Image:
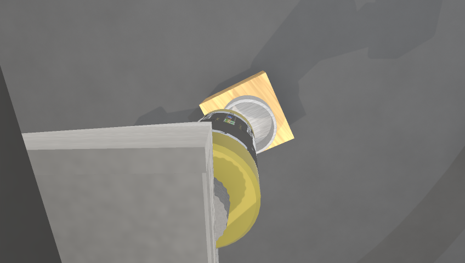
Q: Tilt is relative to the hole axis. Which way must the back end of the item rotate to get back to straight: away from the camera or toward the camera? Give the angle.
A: Away from the camera, 4°
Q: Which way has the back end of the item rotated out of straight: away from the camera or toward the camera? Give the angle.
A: Toward the camera, 4°
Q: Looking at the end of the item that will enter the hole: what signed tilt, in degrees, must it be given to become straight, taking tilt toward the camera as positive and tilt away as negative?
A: 4°
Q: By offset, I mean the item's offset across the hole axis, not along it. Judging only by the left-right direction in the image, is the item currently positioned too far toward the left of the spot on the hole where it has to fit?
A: Yes
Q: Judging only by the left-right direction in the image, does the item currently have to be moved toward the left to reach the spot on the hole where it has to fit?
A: No
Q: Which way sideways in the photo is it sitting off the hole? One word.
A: left
